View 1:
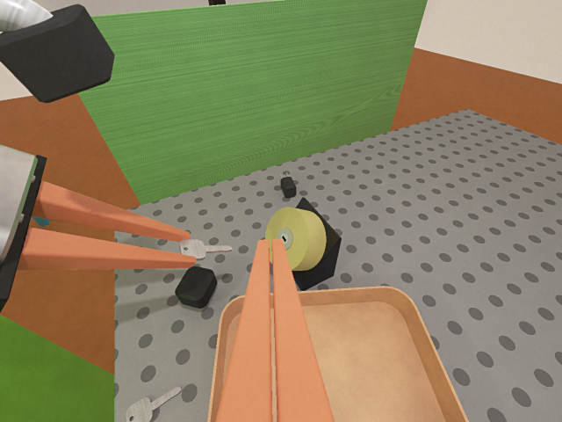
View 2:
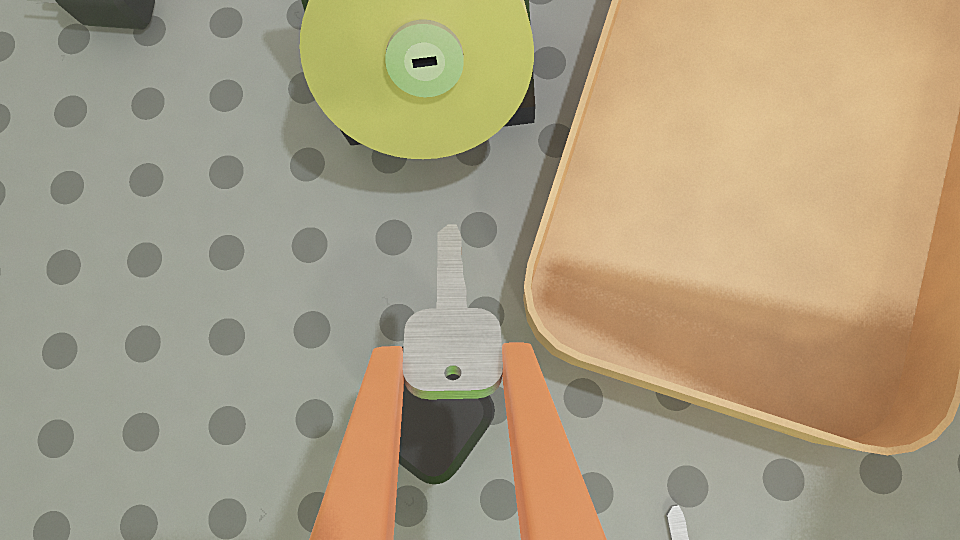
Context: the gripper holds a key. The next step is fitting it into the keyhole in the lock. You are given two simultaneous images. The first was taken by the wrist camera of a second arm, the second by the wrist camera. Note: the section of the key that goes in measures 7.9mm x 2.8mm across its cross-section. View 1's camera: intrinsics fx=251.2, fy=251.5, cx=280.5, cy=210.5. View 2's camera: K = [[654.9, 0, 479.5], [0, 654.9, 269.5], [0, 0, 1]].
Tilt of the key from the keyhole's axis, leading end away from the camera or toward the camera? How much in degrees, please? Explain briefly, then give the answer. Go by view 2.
If it were straight, the key would be seen about 40° from end-on
It's seen about 46° from end-on
Its tail end leans 46 - 40 = 6° away from the camera, so its leading end points toward the camera
Answer: 6° toward
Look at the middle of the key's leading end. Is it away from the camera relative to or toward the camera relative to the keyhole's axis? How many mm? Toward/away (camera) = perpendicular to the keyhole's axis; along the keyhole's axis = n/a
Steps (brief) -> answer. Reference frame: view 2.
View 2: leading end at (452, 227), keyhole at (424, 62)
View 1: leading end at (231, 249), keyhole at (284, 238)
Let g be the gap along the axis, d the offset away from view 2's camera, and s the offset to the right in view 2
s ≈ 8.2 mm
In view 2 it looks 43.8 mm out along the axis: 0.44 g + 0.9 d - 0.04 s = 43.8
In view 1 it looks 55.4 mm out along the axis: 0.74 g + 0.5 d - 0.45 s = 55.4
Solving: g = 69.8 mm, d = 14.9 mm
Answer: 14.9 mm away
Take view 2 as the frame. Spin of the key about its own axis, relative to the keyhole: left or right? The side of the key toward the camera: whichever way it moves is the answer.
right
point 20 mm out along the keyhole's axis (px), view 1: (271, 237)
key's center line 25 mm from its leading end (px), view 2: (452, 298)
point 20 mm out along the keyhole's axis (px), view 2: (423, 91)
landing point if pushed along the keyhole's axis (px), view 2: (448, 100)
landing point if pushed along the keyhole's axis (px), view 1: (280, 251)
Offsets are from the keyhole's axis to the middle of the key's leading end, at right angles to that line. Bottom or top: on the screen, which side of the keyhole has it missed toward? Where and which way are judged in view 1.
bottom
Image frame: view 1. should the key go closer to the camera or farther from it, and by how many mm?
closer to the camera, 5.9 mm
